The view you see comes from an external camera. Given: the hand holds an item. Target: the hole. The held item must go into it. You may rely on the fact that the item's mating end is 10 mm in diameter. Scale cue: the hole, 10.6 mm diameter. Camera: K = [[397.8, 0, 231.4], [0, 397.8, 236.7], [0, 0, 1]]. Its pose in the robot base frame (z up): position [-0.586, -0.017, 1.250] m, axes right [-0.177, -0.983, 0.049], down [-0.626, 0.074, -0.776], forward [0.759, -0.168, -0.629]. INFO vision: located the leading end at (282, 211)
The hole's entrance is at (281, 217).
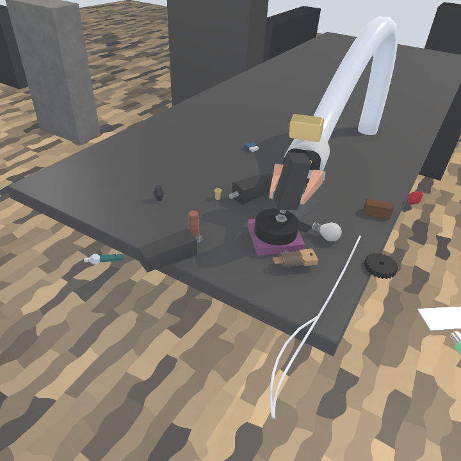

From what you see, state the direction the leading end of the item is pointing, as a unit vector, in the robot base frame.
[0.06, 0.10, -0.99]

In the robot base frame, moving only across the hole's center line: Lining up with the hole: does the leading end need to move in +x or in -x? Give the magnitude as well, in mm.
Can't tell exactly from this view: somewhere between 8.0 mm -x and 3.0 mm +x. I'd look again from closer, or from another side.

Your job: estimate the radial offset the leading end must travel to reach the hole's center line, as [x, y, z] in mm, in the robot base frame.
[-3.2, 2.3, 0.0]

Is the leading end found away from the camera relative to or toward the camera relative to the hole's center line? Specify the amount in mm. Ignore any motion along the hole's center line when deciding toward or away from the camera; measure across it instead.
Unclear from this view: somewhere between 3.0 mm toward and 9.0 mm away. A closer look or another angle would help.

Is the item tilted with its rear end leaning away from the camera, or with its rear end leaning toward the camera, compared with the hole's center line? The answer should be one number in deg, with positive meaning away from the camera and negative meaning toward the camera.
-1

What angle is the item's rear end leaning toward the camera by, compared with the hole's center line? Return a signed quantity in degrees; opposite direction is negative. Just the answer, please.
1

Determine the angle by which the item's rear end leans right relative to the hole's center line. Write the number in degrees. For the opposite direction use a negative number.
7

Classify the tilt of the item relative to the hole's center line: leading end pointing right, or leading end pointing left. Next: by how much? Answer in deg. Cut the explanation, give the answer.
Left, 7 degrees

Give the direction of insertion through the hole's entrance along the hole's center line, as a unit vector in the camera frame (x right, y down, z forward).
[-0.05, 0.78, 0.63]

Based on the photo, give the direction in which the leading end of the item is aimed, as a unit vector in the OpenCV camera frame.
[-0.16, 0.74, 0.65]

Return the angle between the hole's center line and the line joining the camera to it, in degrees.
55 degrees

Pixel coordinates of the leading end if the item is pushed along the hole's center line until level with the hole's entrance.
(282, 216)

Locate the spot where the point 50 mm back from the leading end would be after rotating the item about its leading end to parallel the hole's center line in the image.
(287, 185)
